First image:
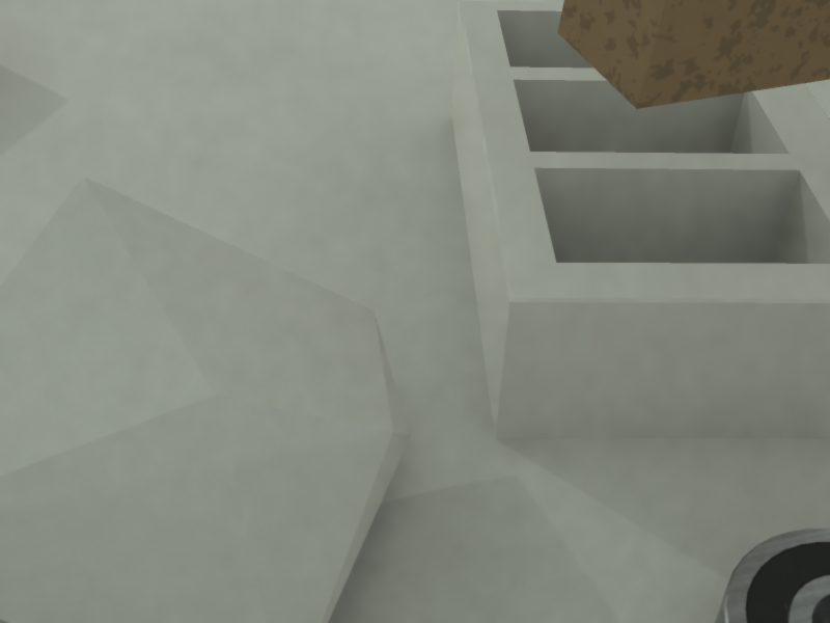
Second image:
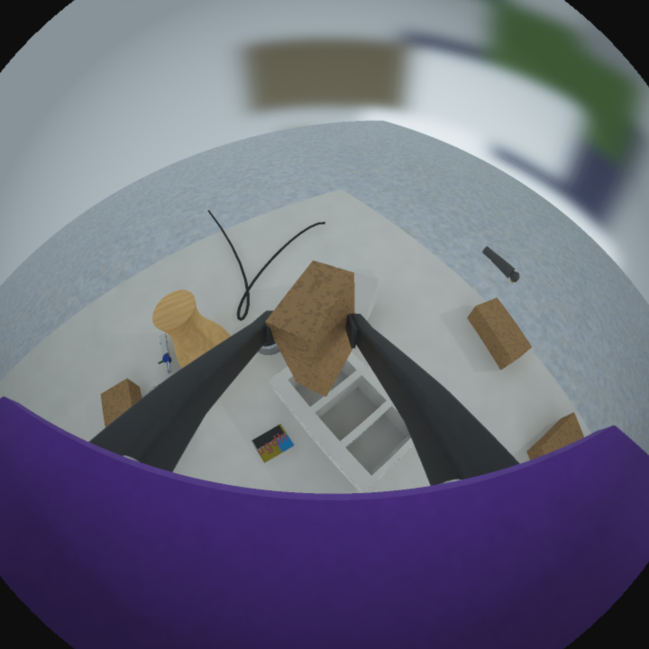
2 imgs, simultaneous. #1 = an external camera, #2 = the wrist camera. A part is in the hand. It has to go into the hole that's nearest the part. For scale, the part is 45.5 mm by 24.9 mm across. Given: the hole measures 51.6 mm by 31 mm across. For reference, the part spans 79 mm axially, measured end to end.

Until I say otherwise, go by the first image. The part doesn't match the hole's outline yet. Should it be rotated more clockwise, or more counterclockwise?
It should be rotated more clockwise.
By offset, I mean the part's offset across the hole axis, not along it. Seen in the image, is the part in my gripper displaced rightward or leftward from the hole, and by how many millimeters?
Leftward, 1.7 mm
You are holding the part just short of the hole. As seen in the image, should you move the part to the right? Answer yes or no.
Yes
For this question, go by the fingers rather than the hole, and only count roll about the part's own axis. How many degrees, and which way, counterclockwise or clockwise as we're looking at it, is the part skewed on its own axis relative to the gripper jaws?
28 degrees clockwise
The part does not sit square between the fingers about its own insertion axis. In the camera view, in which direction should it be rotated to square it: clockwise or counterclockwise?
Counterclockwise
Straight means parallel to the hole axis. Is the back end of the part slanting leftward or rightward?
It slants rightward.
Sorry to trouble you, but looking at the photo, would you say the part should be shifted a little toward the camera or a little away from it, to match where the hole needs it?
toward
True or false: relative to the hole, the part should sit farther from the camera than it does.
False
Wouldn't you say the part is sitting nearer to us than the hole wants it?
No
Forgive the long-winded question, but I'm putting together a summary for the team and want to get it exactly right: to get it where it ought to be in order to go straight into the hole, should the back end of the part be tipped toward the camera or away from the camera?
Away
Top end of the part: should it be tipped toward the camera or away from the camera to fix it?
away
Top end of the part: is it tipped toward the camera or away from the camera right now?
toward
